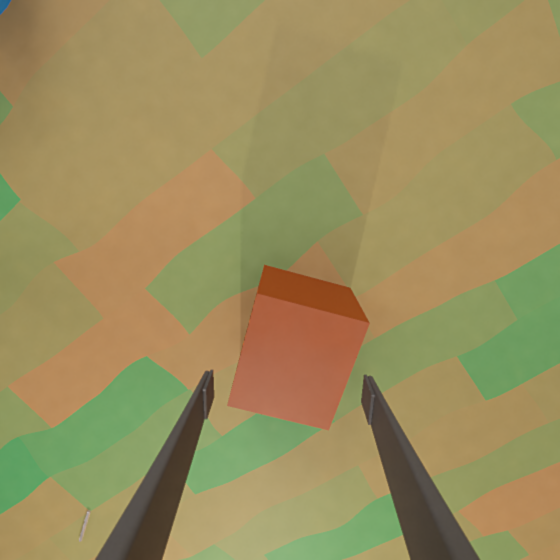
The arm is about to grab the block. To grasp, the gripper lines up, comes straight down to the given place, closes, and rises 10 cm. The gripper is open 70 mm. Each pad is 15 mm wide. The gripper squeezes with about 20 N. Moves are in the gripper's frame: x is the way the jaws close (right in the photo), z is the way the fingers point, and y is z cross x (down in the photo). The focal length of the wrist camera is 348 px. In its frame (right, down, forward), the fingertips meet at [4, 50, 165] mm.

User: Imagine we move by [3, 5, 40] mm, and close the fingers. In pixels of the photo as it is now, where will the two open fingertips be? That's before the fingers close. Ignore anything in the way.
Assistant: [233, 350] and [352, 354]

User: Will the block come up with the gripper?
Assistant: Yes

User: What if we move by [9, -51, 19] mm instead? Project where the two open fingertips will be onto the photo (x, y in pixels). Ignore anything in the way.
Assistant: [237, 269] and [383, 273]

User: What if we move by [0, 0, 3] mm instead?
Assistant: [215, 380] and [361, 384]
